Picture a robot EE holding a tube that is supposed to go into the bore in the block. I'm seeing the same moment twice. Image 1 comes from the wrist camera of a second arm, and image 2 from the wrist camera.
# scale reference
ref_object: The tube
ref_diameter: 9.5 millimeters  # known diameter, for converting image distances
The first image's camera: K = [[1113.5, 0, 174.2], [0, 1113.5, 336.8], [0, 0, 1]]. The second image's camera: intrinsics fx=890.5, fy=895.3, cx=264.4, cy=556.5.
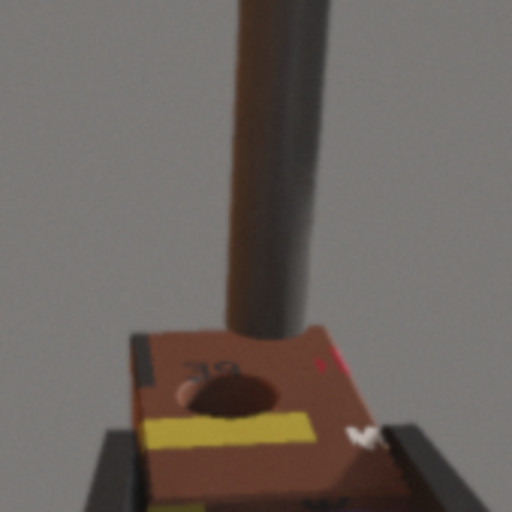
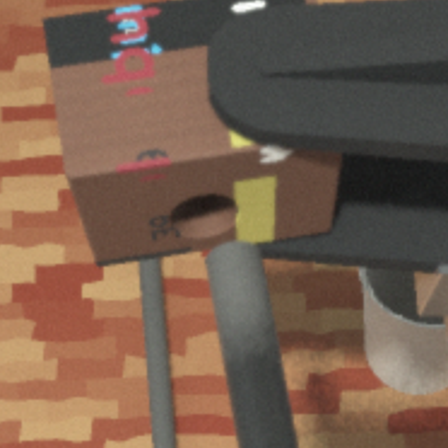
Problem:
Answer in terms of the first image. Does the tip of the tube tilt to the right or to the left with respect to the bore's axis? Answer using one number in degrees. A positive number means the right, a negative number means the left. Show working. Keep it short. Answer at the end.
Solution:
Tip at (265, 324)
30 mm back along its center line: (281, 61)
If it were straight, that would be at (272, 61)
The difference has a component of 9.1 px to the right
At about 9.55 px/mm, that's 9.1 / 9.55 = 1.0 mm
Its rear end leans asin(1.0 / 30) = 2° that way, so its tip points to the left
Answer: -2
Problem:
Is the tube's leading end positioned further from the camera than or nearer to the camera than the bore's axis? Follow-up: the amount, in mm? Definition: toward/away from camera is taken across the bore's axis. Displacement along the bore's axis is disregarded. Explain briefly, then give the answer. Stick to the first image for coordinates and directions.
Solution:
The first image: tip at (265, 324), bore at (228, 395)
The second image: tip at (233, 258), bore at (204, 216)
Let g be the gap along the axis, d the offset away from the first image's camera, and s the offset to the right in the first image
s ≈ 4.2 mm
In the first image it looks 8.3 mm out along the axis: 0.89 g + 0.45 d - 0.01 s = 8.3
In the second image it looks 3.5 mm across the axis (right is positive): -0.98 d + 0.19 s = 3.5
Solving: g = 10.8 mm, d = -2.8 mm
Answer: 2.8 mm nearer
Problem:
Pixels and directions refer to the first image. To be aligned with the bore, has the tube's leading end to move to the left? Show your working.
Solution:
Tip at (265, 324), bore at (228, 395)
Gap along the axis ≈ 10.7 mm
Pushed straight in, it lands at (263, 406)
Its miss has a component of 35.0 px to the right
Scale that way ≈ 8.28 px/mm
Offset = 35.0 / 8.28 = 4.2 mm
Answer: Yes
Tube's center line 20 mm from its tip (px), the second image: (253, 367)
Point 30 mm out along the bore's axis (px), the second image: (233, 378)
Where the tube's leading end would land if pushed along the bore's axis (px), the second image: (222, 201)
